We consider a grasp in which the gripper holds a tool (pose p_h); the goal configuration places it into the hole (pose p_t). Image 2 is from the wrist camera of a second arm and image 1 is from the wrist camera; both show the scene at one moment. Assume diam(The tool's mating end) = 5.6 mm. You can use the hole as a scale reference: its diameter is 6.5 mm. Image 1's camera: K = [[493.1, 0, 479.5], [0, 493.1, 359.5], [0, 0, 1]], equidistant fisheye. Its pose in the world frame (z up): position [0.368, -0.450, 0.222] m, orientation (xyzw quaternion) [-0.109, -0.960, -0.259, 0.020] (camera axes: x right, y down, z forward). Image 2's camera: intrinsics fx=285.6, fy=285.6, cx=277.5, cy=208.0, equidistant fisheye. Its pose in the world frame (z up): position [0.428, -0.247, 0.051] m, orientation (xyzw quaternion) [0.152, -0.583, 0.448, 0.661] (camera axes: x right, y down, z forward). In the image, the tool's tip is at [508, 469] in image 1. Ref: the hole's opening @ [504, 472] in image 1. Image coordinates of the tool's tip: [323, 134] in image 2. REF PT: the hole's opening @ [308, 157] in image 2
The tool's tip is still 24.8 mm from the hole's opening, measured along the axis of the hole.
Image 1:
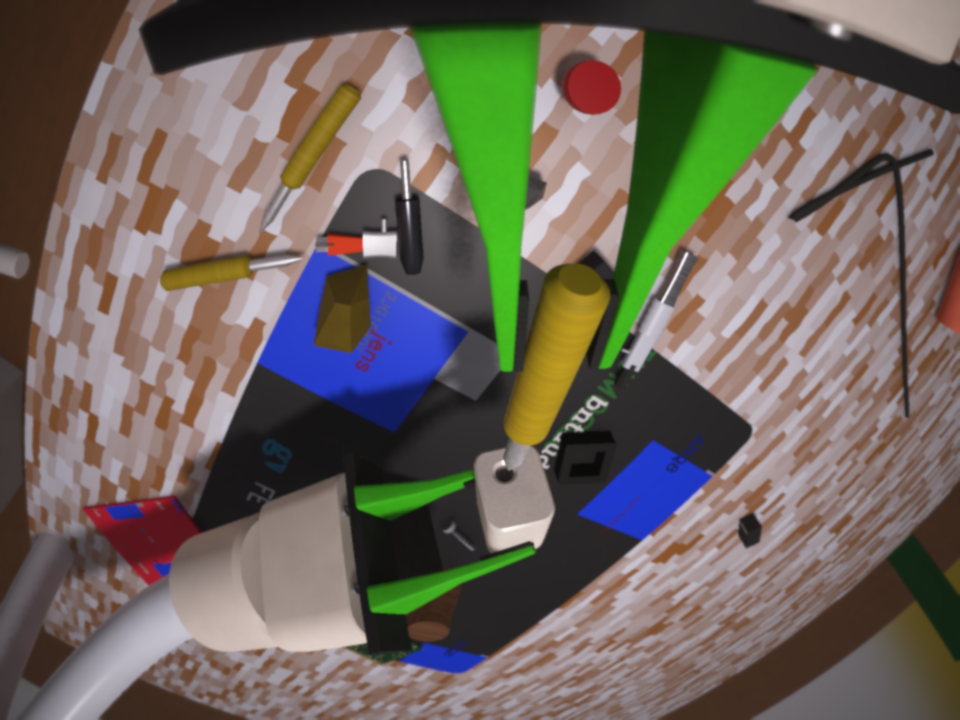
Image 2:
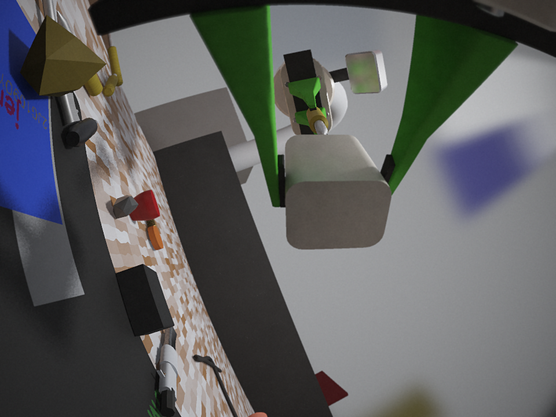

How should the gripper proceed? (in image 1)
Swing the tool's rear end 7° left, pivoting on its leading end. Shift the tool 1.3 mm left and 9.0 mm to the far side. Then slide it straight in.
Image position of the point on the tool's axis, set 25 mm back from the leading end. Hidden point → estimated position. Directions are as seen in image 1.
[523, 431]
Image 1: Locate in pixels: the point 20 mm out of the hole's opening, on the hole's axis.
[506, 447]
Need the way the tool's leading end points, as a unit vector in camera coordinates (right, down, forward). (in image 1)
[-0.09, 0.56, 0.82]
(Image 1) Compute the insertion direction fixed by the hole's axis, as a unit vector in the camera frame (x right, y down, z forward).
[0.02, 0.58, 0.82]
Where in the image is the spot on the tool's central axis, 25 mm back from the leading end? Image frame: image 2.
[319, 125]
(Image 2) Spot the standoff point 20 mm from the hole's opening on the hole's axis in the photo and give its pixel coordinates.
[305, 140]
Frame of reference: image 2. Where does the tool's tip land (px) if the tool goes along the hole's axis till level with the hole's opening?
[331, 153]
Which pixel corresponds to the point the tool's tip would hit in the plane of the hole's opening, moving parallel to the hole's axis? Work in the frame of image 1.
[506, 497]
